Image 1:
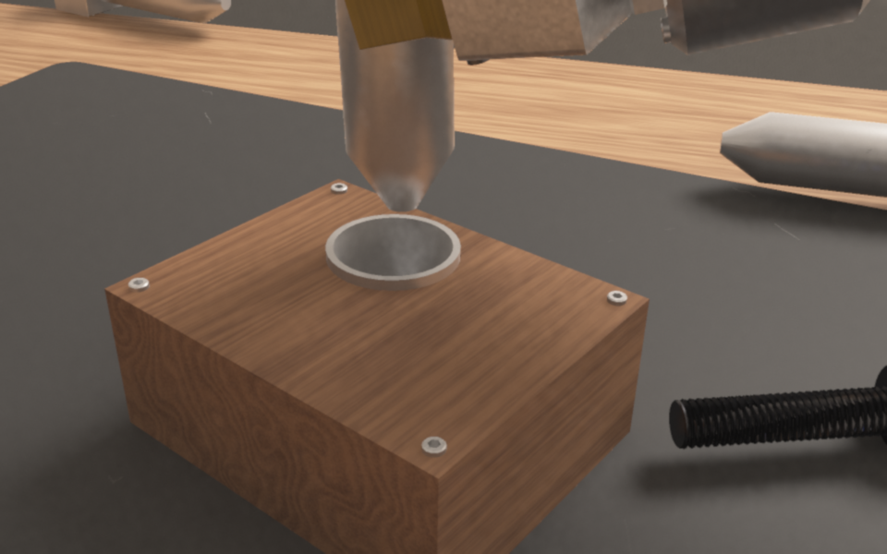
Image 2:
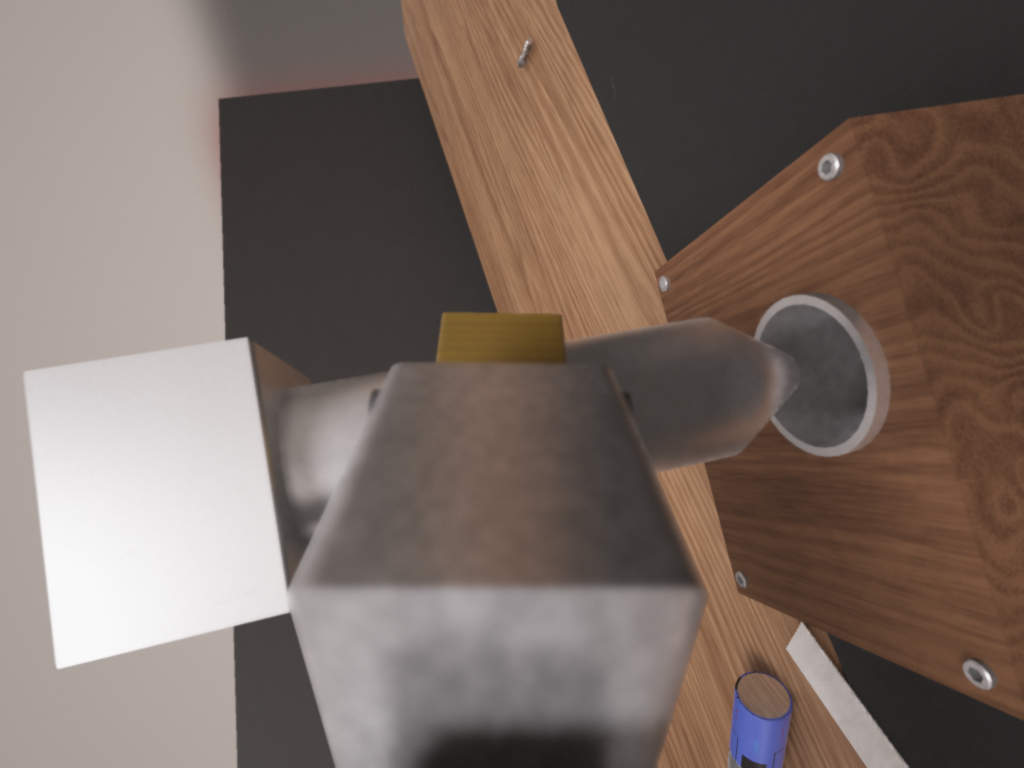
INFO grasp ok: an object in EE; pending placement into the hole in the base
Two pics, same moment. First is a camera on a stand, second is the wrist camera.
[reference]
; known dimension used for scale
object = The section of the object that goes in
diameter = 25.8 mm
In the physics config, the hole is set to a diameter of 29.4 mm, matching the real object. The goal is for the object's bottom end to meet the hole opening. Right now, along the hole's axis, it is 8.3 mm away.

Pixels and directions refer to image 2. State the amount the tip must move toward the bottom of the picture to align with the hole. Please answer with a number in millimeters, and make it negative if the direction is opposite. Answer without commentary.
1.6

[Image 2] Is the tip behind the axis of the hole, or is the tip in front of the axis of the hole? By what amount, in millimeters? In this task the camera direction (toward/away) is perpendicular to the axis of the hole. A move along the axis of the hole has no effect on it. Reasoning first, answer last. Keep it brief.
Image 2: tip at [785, 372], hole at [805, 376]
Image 1: tip at [402, 205], hole at [393, 245]
Let g be the gap along the axis, d the offset away from image 2's camera, and s the offset downward in image 2
s ≈ -1.6 mm
In image 2 it looks 3.0 mm out along the axis: 0.78 g + 0.63 d + 0.01 s = 3.0
In image 1 it looks 9.8 mm out along the axis: 0.87 g - 0.37 d - 0.32 s = 9.8
Solving: g = 8.3 mm, d = -5.5 mm
Answer: 5.5 mm in front

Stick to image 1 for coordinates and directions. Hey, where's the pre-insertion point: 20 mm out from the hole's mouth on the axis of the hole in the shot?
[392, 170]

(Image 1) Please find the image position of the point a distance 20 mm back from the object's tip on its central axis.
[399, 128]

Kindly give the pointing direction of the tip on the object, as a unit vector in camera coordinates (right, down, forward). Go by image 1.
[0.01, 0.86, 0.50]

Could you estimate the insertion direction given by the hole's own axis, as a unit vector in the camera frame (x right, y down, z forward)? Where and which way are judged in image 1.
[-0.02, 0.86, 0.52]

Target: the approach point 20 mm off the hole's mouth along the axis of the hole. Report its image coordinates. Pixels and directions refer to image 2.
[717, 397]

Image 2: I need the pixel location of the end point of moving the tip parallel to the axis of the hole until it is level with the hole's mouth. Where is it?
[823, 363]

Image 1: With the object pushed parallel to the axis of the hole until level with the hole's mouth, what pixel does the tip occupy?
[402, 234]

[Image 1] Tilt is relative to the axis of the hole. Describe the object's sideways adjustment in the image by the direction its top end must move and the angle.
Right, 2°

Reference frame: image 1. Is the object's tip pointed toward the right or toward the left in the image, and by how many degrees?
Toward the right, 2°

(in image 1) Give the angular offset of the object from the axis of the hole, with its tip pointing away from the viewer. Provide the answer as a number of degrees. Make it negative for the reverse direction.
-1

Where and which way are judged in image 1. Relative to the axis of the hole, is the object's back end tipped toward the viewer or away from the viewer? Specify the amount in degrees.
1° away

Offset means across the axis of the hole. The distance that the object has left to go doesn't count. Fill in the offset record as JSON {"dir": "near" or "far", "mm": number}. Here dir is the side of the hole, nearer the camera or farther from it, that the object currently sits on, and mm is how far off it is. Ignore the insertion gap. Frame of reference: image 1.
{"dir": "far", "mm": 5.3}

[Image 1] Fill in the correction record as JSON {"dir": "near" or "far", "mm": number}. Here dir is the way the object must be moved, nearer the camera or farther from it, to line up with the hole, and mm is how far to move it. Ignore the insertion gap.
{"dir": "near", "mm": 5.3}
